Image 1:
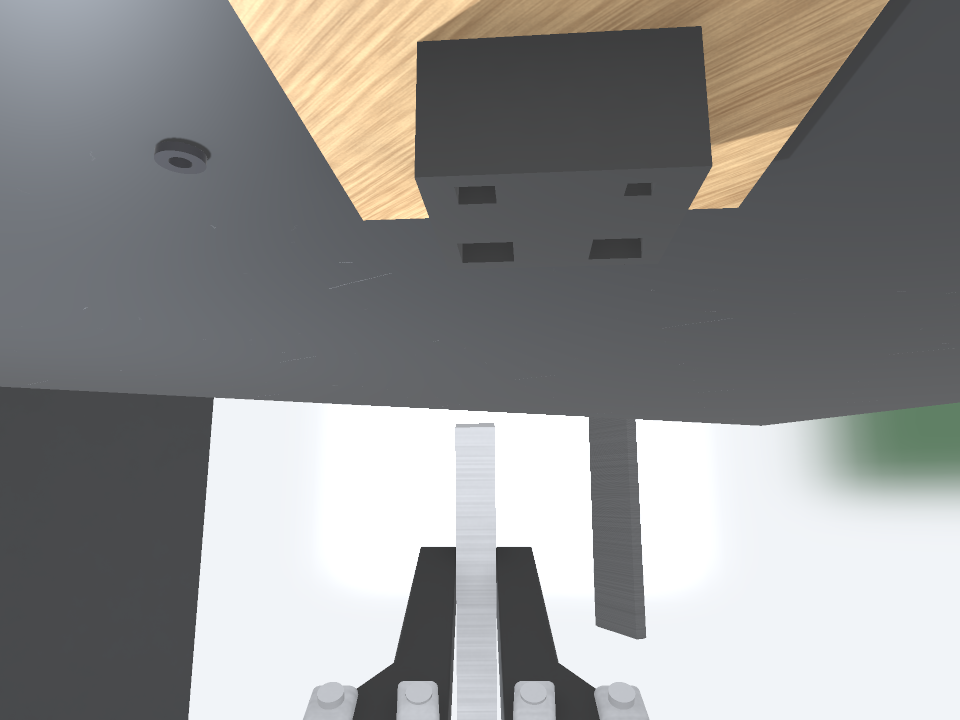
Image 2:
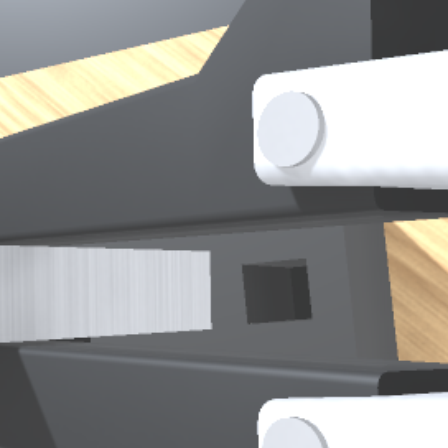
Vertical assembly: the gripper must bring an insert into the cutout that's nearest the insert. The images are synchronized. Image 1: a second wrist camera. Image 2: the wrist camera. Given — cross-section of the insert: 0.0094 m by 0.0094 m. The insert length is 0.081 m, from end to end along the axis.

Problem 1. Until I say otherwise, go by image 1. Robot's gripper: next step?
Tilt the insert's back end 12 degrees toward the camera, pivoting on its leading end. Twist it 5 degrees counterclockwise, as seen from its back end. Shift the insert 0.30 cm away from the camera. Then push it straight in.
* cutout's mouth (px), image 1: [476, 195]
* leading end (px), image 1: [475, 425]
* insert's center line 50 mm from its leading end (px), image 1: [476, 633]
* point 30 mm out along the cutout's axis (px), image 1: [476, 305]
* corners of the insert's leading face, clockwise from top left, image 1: [456, 423], [494, 423], [495, 427], [455, 427]
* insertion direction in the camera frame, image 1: [0.00, -0.98, 0.20]
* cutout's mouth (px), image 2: [276, 291]
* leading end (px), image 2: [174, 290]
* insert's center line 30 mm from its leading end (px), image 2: [24, 293]
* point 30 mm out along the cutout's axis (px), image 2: [223, 292]
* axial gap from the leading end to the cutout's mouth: 6.07 cm
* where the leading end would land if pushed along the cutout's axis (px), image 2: [295, 290]
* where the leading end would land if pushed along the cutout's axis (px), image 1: [475, 190]

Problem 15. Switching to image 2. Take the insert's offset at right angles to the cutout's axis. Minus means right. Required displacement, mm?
3.0 mm

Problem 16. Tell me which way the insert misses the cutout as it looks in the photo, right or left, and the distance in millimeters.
Right, 3.0 millimeters
